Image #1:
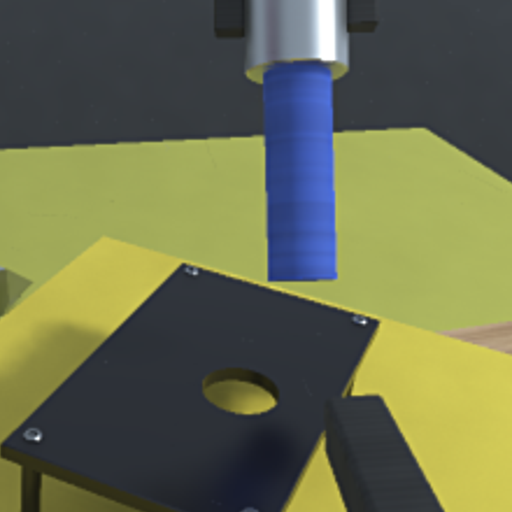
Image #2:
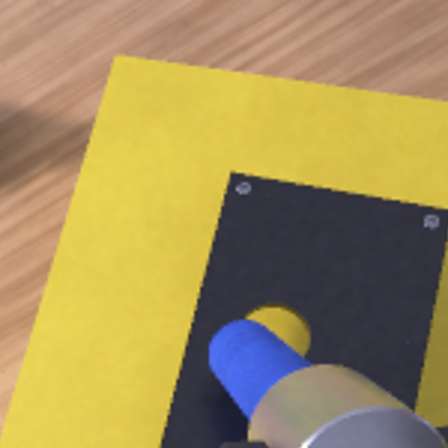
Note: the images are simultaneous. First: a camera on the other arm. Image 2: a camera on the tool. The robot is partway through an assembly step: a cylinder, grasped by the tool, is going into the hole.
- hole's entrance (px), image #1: (240, 389)
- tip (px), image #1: (302, 280)
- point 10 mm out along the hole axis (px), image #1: (245, 358)
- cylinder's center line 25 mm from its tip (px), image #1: (299, 184)
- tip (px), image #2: (242, 353)
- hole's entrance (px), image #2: (274, 336)
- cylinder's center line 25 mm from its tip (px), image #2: (271, 383)
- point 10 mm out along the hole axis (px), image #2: (277, 326)
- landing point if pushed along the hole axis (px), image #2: (236, 377)
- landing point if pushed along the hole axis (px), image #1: (286, 371)

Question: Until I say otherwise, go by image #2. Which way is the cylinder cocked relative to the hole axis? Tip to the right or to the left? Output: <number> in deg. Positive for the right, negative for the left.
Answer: -10

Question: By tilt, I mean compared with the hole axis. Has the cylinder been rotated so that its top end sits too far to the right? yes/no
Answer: yes

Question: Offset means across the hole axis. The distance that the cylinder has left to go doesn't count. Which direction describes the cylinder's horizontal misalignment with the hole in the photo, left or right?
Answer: Left

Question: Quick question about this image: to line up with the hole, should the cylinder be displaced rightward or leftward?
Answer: It should be displaced rightward.

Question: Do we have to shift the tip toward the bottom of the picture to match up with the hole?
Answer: no

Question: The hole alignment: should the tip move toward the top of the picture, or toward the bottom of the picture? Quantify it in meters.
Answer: 0.0121 m up

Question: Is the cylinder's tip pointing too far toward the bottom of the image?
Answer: No

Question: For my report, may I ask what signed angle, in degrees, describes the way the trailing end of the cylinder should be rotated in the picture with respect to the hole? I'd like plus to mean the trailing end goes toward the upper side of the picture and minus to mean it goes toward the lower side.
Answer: +30°
